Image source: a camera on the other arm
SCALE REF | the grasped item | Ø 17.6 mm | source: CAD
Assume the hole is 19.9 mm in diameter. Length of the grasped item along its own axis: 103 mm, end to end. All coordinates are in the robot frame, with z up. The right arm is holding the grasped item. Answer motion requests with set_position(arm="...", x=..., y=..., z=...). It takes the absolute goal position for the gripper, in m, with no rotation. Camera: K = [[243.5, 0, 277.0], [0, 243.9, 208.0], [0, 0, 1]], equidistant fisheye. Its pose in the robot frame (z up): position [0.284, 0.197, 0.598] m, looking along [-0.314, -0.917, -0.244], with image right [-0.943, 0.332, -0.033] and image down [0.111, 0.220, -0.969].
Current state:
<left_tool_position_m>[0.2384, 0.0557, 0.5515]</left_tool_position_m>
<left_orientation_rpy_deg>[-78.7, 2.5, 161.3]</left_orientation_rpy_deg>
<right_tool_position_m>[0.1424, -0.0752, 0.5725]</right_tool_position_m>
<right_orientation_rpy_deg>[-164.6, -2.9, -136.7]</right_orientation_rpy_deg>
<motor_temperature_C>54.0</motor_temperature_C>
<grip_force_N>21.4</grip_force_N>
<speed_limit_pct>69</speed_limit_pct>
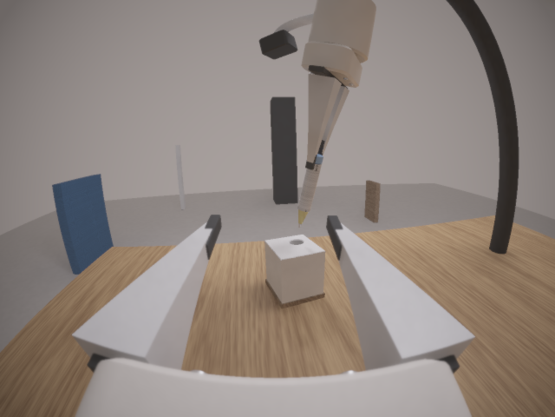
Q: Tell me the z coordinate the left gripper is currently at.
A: 0.5515 m
